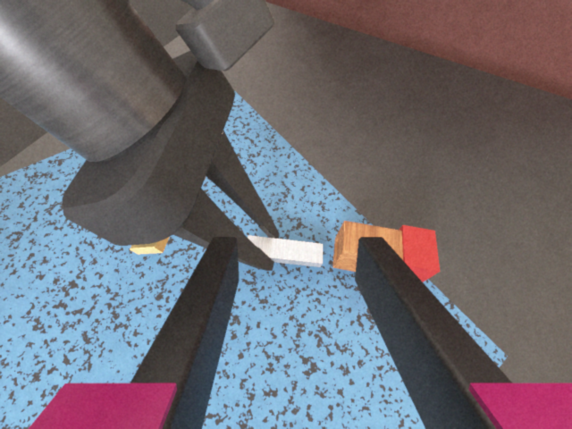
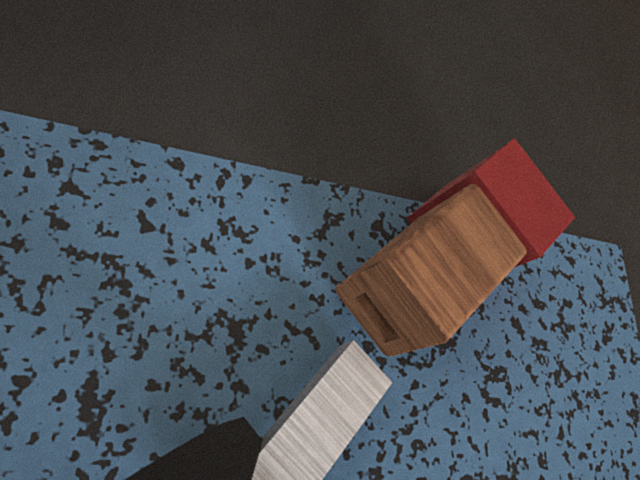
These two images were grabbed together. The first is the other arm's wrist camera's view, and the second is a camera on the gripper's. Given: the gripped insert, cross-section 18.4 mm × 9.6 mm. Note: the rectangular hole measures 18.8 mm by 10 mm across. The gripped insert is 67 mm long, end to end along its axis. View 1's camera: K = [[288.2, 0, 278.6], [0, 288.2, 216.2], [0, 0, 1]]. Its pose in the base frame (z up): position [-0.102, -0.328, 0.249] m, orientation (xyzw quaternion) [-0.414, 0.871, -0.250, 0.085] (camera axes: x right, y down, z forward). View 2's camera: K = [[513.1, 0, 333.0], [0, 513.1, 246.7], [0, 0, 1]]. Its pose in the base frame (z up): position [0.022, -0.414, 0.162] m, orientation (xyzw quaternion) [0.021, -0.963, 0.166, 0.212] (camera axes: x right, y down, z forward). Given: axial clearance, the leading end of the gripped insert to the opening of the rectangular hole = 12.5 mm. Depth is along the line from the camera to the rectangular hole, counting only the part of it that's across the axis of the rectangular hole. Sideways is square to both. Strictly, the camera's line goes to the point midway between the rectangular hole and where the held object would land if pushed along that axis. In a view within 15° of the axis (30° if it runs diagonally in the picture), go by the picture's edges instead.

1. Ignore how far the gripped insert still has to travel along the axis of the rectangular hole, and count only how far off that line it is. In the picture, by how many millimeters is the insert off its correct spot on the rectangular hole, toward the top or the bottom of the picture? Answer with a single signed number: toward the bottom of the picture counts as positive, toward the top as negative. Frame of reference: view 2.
+8.3 mm
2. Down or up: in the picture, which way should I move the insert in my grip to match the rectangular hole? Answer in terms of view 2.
up
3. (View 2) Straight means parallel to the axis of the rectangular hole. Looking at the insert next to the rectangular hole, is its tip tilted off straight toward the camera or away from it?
Its tip is tilted off away from the camera.
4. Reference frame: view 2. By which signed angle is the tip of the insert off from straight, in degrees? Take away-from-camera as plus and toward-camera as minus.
+2°
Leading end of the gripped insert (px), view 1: (321, 255)
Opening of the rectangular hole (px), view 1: (336, 248)
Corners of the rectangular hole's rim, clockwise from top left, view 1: (338, 236), (336, 255), (334, 260), (335, 241)
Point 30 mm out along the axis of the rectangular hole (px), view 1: (303, 242)
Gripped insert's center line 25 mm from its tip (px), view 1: (293, 252)
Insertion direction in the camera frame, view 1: [0.98, 0.17, -0.04]
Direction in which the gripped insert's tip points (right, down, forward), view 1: [0.99, 0.12, 0.06]
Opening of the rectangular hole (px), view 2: (375, 318)
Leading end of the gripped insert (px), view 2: (365, 363)
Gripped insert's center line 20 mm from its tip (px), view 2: (328, 410)
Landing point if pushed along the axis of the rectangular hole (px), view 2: (389, 339)
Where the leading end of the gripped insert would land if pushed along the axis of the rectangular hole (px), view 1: (335, 258)
